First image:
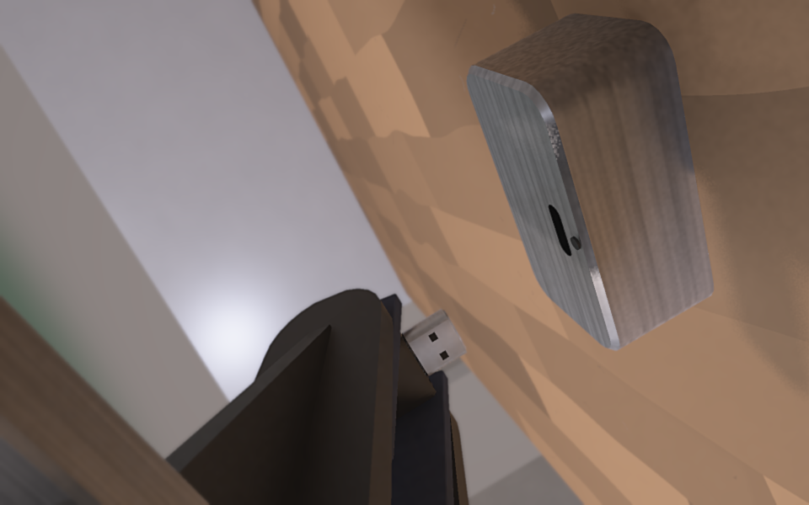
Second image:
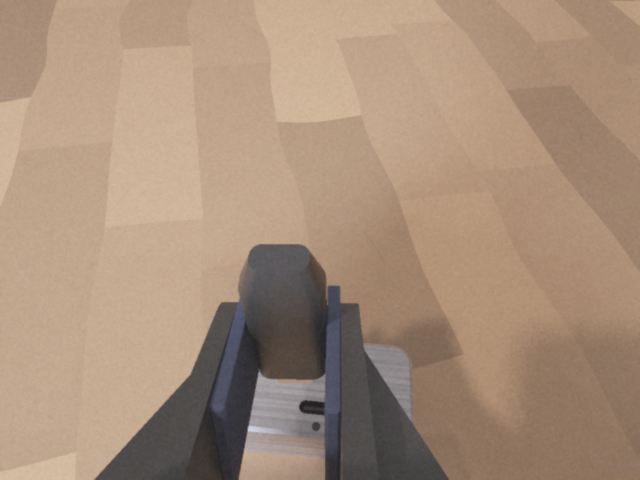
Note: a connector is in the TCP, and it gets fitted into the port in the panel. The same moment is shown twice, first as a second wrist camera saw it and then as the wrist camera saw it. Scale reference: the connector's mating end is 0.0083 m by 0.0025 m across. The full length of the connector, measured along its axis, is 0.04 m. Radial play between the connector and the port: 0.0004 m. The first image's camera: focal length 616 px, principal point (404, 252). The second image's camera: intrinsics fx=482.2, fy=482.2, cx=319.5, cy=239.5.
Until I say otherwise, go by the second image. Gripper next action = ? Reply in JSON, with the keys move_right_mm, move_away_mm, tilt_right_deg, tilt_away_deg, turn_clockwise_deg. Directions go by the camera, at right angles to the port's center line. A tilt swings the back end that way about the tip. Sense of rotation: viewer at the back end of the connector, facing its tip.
{"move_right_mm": 5.2, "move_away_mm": 1.3, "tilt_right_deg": 4, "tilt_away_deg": -1, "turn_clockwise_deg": 3}

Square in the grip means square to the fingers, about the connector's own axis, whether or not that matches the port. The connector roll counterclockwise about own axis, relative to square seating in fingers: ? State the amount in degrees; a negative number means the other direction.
0
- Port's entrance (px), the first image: (560, 230)
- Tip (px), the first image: (455, 329)
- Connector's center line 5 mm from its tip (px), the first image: (426, 348)
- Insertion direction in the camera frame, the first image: [0.87, -0.48, 0.09]
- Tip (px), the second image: (295, 378)
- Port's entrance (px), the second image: (317, 408)
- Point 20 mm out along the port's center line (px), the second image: (321, 373)
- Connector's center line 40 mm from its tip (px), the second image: (279, 257)
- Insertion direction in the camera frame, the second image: [-0.04, 0.63, 0.78]
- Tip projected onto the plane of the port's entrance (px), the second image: (295, 412)
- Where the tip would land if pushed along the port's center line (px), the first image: (574, 262)
